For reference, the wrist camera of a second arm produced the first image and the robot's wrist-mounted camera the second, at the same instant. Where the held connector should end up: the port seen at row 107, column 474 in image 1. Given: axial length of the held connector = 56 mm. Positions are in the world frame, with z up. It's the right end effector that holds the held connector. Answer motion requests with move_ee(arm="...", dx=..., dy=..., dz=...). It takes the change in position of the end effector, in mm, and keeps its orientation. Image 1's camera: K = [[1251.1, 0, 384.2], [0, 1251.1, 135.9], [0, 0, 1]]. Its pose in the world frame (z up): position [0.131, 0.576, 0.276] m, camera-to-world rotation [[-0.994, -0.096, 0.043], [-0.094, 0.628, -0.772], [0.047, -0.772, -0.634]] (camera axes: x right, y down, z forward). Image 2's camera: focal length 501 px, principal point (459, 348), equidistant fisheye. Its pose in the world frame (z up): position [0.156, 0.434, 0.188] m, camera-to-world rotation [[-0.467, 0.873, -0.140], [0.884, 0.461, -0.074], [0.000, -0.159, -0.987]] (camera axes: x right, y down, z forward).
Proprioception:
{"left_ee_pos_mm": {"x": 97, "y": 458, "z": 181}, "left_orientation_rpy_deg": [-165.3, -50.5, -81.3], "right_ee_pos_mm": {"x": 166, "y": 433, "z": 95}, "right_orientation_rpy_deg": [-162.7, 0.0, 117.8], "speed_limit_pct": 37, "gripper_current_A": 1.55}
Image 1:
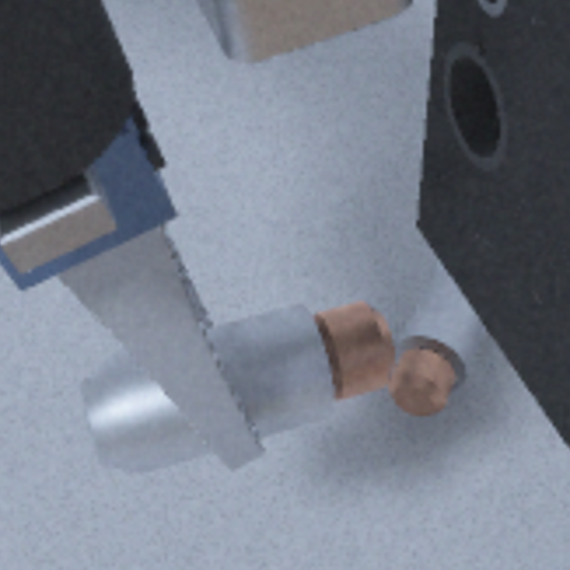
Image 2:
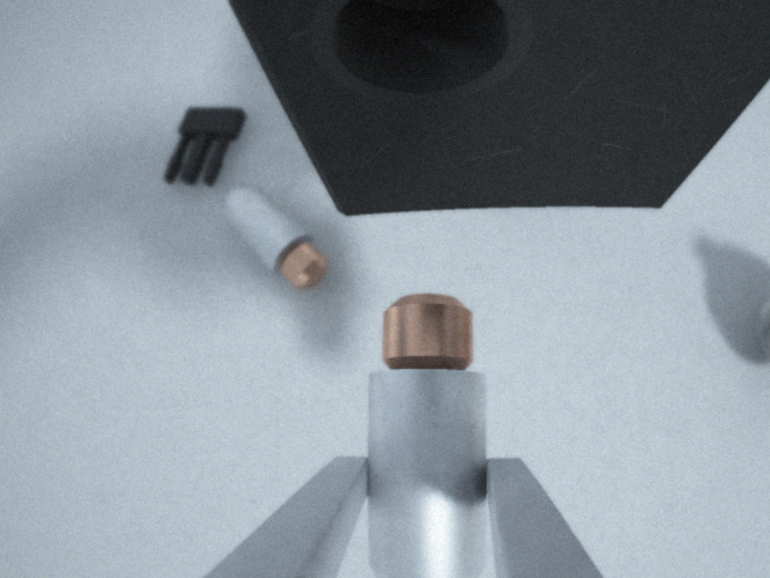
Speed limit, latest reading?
37%
